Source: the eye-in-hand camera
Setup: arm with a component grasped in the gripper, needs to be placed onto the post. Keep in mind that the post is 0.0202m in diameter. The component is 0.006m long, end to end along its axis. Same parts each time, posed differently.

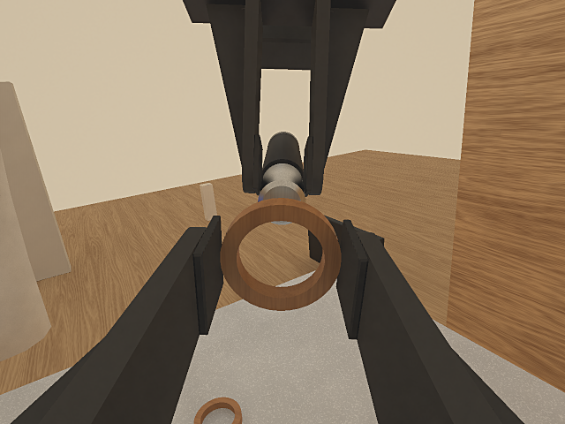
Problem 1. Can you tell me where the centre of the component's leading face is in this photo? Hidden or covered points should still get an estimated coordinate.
(280, 251)
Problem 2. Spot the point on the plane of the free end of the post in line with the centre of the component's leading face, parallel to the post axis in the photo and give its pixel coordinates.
(282, 206)
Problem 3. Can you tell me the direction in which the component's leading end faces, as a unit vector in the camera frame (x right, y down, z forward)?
[0.01, -0.37, 0.93]

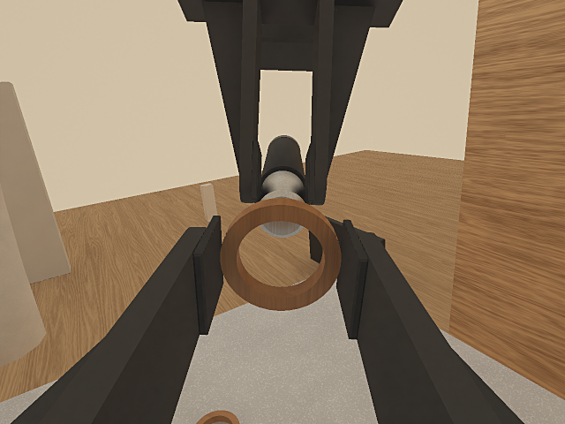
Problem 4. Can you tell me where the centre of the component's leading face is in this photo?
(280, 251)
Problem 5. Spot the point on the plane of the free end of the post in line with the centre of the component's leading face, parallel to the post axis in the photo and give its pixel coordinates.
(281, 216)
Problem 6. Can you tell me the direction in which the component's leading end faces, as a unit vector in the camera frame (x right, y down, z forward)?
[0.01, -0.37, 0.93]

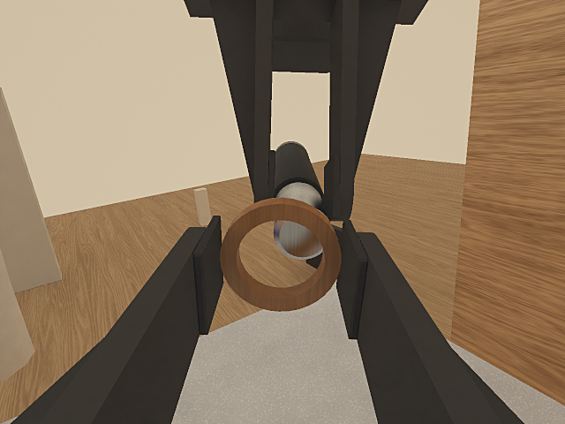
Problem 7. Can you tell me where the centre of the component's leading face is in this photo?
(280, 251)
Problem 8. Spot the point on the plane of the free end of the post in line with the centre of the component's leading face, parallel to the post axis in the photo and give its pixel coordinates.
(280, 236)
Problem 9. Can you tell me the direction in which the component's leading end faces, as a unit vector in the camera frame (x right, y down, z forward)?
[0.02, -0.35, 0.94]

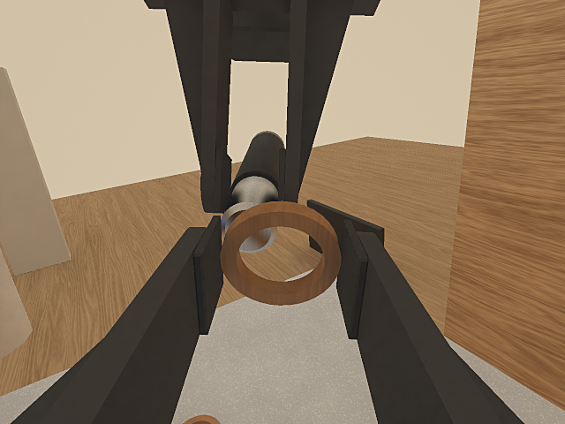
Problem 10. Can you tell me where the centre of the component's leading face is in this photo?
(281, 250)
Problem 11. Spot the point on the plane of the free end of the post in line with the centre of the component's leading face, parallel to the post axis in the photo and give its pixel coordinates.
(281, 229)
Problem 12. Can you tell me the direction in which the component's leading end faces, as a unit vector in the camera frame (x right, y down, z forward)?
[0.02, -0.52, 0.85]
